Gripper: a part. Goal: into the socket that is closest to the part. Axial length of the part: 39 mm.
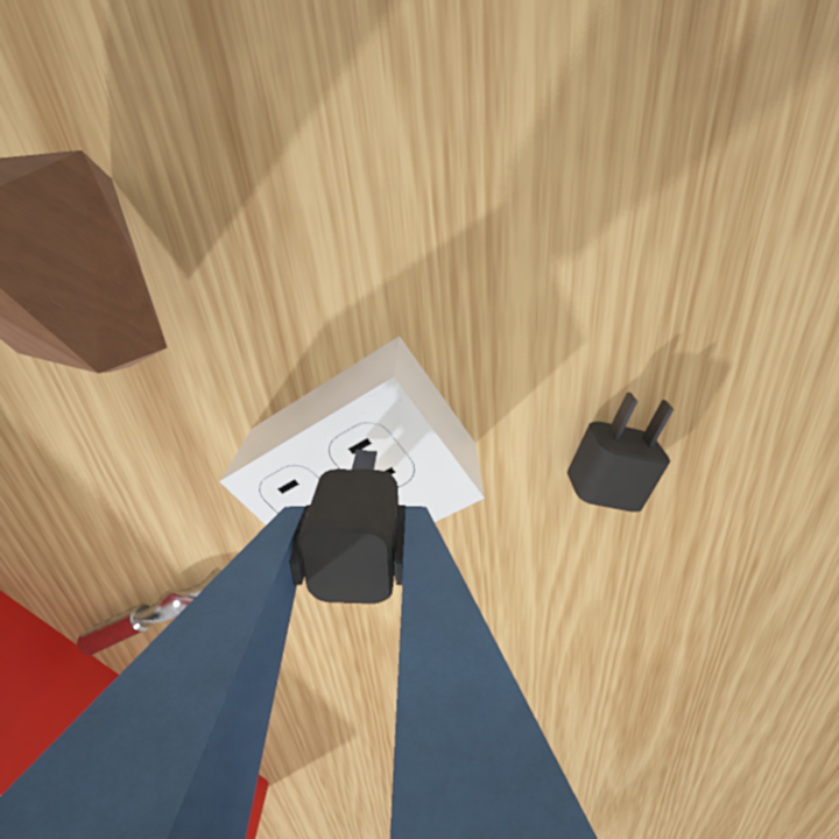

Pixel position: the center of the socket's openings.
(372, 460)

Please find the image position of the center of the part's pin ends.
(368, 468)

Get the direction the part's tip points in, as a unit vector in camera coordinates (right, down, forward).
[0.04, -0.52, 0.85]

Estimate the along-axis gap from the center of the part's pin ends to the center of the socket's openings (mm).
2.3 mm

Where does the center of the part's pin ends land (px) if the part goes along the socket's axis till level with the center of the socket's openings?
(368, 464)

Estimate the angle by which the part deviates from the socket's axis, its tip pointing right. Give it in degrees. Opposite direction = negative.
+1

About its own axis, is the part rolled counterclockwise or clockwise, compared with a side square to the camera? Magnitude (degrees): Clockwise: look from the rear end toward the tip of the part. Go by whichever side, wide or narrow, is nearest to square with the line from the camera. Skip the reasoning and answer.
counterclockwise, 13 degrees

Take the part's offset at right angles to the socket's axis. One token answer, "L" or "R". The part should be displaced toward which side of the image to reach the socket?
R

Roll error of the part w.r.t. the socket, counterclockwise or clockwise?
clockwise

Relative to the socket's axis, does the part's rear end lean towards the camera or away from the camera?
away

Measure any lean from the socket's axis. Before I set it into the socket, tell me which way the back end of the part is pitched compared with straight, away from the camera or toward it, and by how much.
Away from the camera by 2°

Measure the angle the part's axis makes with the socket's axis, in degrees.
2 degrees
